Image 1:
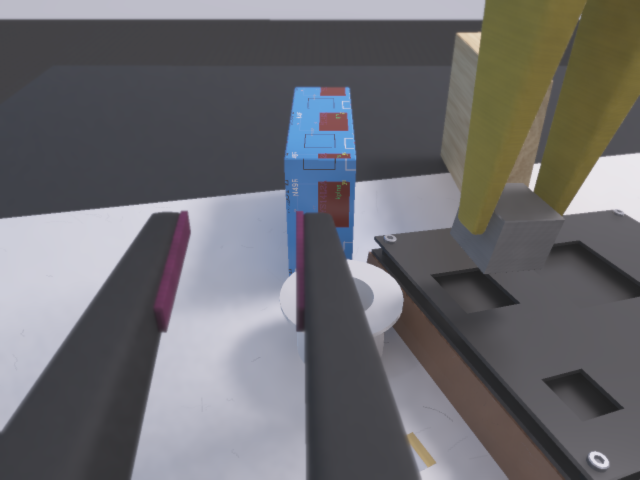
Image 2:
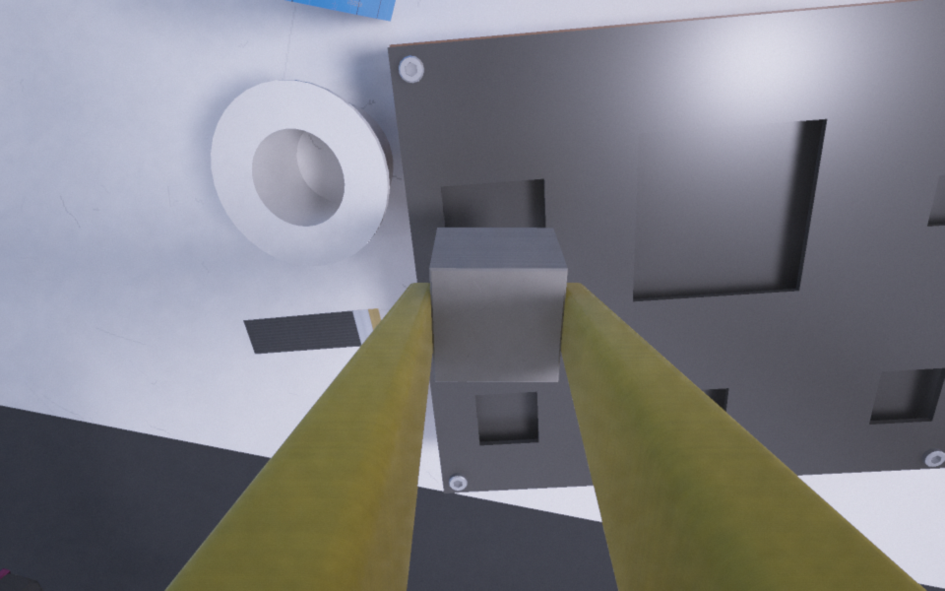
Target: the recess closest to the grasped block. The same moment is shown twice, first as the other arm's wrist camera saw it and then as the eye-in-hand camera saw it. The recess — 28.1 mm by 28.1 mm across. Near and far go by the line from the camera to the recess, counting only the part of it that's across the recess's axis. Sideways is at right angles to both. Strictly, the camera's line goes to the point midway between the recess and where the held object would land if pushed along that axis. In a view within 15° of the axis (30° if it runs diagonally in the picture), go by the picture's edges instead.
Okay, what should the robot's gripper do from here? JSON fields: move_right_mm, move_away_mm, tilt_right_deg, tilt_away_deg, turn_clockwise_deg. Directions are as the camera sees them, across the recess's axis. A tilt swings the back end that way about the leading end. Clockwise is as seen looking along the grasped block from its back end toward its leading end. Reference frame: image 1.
{"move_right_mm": -2.9, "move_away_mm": 4.4, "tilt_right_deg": -3, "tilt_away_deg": 3, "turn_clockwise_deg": -5}
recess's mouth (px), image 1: x=474, y=288
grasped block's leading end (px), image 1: x=494, y=251
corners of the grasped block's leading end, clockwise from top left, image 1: x=450, y=234, x=503, y=231, x=539, y=269, x=484, y=274
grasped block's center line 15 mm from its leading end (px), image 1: x=506, y=220
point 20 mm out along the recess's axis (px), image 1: x=487, y=249
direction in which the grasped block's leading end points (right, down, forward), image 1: [-0.15, 0.82, 0.55]
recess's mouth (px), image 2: x=495, y=232
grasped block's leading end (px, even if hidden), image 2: x=494, y=279
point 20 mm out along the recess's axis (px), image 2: x=497, y=255
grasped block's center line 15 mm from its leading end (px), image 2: x=495, y=308
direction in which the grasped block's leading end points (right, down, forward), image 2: [0.01, -0.45, 0.89]
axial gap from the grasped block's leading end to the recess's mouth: 22.6 mm
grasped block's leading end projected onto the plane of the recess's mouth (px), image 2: x=492, y=250
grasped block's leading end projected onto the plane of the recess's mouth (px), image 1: x=479, y=296
